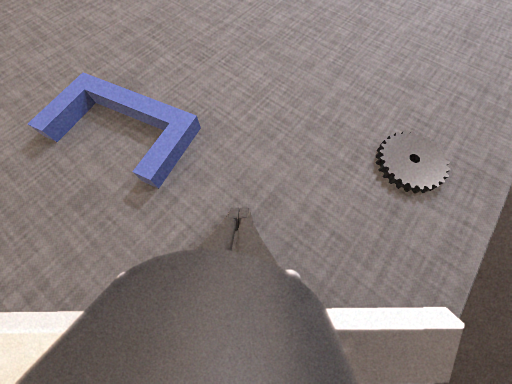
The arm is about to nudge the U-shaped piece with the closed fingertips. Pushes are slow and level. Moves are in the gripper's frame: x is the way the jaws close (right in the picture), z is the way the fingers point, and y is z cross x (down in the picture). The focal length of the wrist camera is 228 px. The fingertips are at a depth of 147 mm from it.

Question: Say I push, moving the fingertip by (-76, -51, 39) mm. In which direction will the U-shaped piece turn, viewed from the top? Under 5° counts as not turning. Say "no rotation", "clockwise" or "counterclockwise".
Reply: no rotation

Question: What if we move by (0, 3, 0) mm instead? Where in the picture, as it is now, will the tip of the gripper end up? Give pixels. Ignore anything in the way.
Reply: (240, 218)

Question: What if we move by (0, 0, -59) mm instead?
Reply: (230, 264)

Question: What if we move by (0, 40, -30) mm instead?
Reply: (238, 299)

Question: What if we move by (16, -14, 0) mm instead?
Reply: (264, 193)
